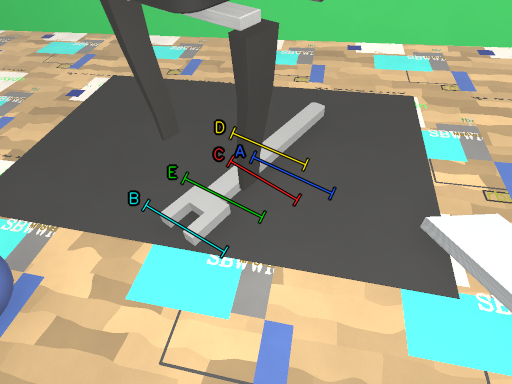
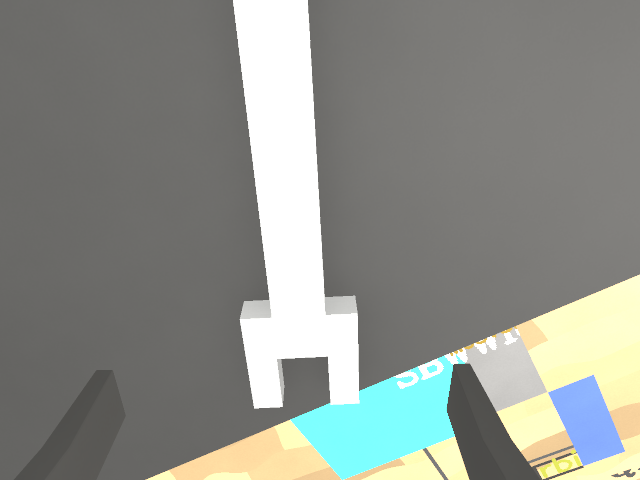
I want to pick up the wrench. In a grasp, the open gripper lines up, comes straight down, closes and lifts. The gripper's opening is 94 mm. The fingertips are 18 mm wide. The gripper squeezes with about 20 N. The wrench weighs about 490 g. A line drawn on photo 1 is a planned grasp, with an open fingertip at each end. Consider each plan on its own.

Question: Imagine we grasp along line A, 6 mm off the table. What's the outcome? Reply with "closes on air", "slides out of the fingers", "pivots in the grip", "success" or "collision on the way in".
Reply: collision on the way in

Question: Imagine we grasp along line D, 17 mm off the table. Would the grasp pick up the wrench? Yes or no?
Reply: No
